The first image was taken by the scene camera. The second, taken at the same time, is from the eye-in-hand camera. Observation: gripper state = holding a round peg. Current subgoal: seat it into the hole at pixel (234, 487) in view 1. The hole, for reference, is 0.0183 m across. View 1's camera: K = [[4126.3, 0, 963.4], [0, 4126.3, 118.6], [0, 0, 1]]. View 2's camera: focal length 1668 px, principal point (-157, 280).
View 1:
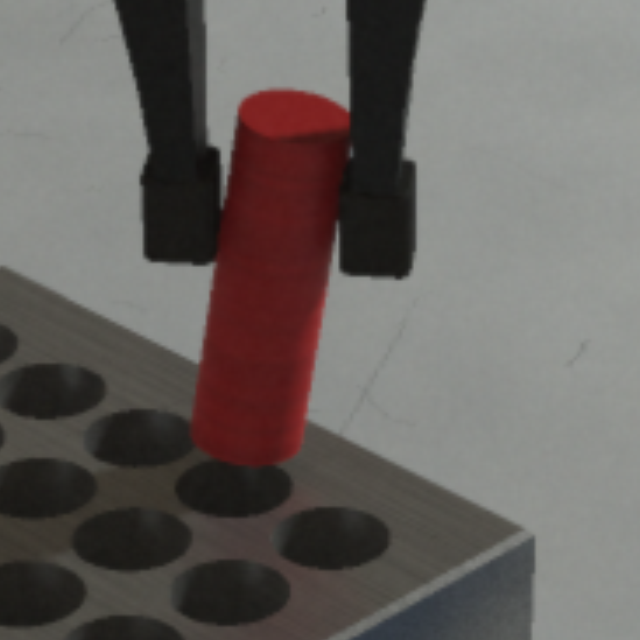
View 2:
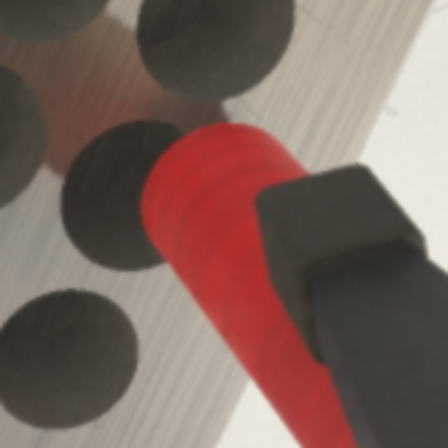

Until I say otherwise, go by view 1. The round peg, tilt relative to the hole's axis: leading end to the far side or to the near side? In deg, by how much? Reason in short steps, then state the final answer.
If it were straight, the round peg would be seen about 59° from end-on
It's seen about 58° from end-on
Its tail end leans 59 - 58 = 1° to the near side, so its leading end points to the far side
=> far side, 1°
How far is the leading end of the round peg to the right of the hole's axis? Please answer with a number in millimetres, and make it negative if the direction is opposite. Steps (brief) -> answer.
Leading end at (246, 435), hole at (234, 487)
Gap along the axis ≈ 4.9 mm
Pushed straight in, it lands at (246, 462)
Its miss has a component of 12.0 px right
Scale that way ≈ 6.41 px/mm
Offset = 12.0 / 6.41 = 1.9 mm
=> +1.9
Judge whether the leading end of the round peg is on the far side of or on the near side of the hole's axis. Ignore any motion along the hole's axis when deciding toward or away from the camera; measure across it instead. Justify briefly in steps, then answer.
View 1: leading end at (246, 435), hole at (234, 487)
View 2: leading end at (217, 195), hole at (137, 197)
Let g be the gap along the axis, d the offset away from view 1's camera, and s the offset to the right in view 1
s ≈ 1.9 mm
In view 1 it looks 8.1 mm out along the axis: 0.85 g + 0.52 d = 8.1
In view 2 it looks 6.6 mm across the axis (right is positive): 0.95 d - 0.31 s = 6.6
Solving: g = 4.9 mm, d = 7.6 mm
=> far side
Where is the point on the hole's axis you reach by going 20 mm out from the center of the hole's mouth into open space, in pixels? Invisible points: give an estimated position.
(233, 377)
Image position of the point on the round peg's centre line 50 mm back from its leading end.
(289, 160)
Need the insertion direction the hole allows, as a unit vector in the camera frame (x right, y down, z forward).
[-0.08, 0.90, 0.44]
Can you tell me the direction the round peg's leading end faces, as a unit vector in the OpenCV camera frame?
[-0.21, 0.88, 0.43]
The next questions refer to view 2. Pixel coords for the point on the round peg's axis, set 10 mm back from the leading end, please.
(252, 236)
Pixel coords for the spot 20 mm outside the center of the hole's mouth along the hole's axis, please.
(196, 260)
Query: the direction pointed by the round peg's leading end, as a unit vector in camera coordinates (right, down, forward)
[-0.18, -0.48, 0.86]
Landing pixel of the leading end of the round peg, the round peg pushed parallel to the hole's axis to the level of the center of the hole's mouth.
(202, 181)
